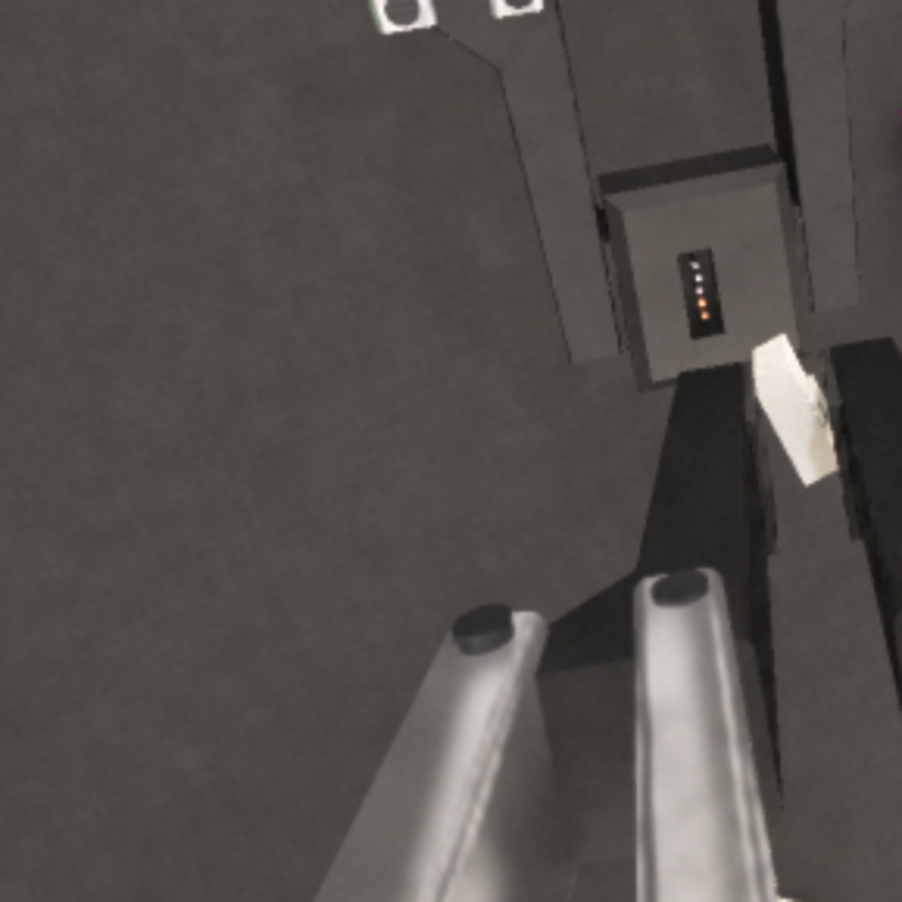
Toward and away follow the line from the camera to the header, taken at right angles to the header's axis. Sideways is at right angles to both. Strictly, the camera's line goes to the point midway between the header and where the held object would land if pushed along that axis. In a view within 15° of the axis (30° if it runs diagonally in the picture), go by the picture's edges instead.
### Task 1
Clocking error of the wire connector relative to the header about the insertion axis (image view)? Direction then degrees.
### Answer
CCW 18 deg
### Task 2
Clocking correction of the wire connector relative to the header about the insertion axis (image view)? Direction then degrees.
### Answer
CW 18 deg
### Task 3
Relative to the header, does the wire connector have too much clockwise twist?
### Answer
No.
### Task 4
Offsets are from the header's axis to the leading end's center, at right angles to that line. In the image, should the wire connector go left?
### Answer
Yes
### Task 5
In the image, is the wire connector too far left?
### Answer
No
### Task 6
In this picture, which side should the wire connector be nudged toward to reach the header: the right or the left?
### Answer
It should be nudged toward the left.
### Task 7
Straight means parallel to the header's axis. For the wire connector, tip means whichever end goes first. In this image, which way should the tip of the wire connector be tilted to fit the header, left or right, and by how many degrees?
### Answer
Left, 6 degrees
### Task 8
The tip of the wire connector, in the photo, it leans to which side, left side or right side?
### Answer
right
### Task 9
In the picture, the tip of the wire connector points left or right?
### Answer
right
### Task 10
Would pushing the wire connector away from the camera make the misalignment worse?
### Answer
Yes
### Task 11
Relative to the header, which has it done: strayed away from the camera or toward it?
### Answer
away
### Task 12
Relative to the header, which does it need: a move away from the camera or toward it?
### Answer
toward
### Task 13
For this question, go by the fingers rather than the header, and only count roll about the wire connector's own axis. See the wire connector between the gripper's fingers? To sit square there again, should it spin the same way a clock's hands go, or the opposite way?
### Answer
It should spin the same way as a clock's hands, by 18°.
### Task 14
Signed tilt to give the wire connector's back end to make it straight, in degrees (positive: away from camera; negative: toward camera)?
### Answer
+10°
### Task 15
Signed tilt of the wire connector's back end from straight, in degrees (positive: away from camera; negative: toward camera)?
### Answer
-10°
